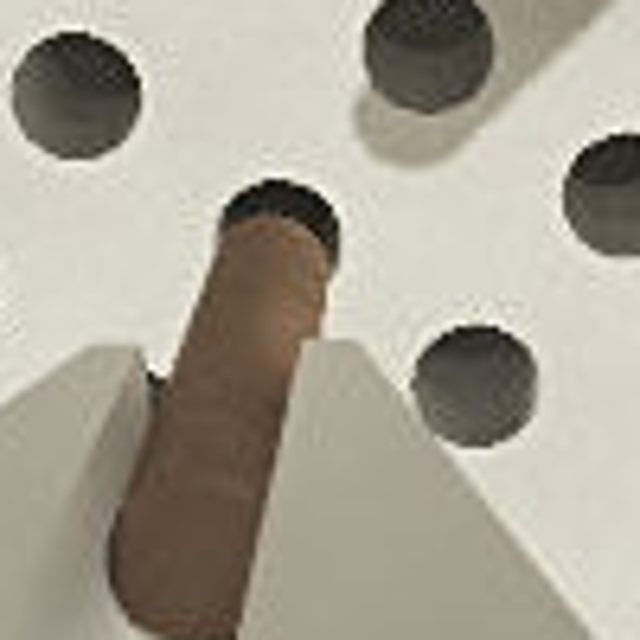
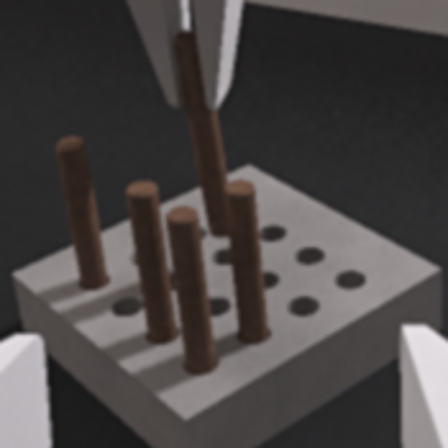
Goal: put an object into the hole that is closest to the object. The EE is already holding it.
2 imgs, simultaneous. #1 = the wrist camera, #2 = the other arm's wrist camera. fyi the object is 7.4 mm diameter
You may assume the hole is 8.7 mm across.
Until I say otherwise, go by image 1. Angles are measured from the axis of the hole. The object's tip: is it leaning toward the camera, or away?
away
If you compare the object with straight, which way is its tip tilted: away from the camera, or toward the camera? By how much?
Away from the camera, 7 degrees
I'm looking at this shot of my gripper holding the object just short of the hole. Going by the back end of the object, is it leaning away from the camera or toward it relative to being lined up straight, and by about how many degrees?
Toward the camera, 7°
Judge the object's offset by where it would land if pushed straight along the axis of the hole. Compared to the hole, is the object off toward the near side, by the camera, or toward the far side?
Toward the near side, 0.8 mm.
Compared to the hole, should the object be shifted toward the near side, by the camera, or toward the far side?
Toward the far side, 0.8 mm.
